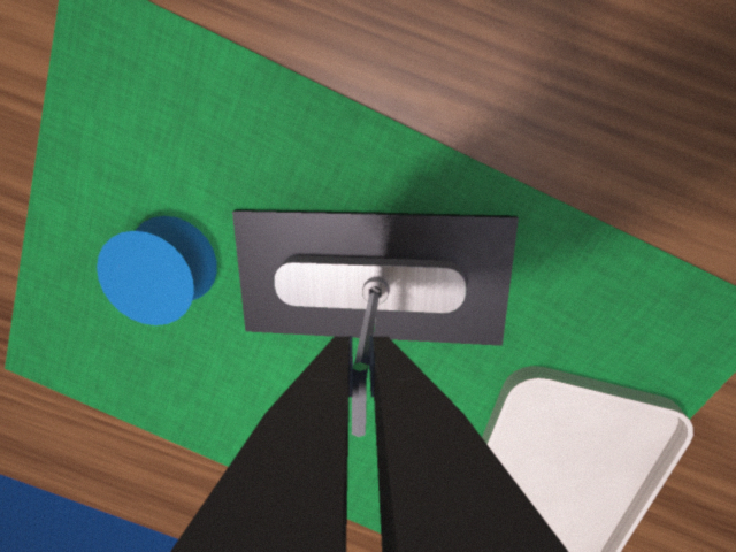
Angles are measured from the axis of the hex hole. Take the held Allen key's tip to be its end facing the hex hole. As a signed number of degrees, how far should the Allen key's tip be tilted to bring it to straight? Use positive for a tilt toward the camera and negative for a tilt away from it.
+2°

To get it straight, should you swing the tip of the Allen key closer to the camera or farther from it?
closer

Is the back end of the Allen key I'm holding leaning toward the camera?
Yes.
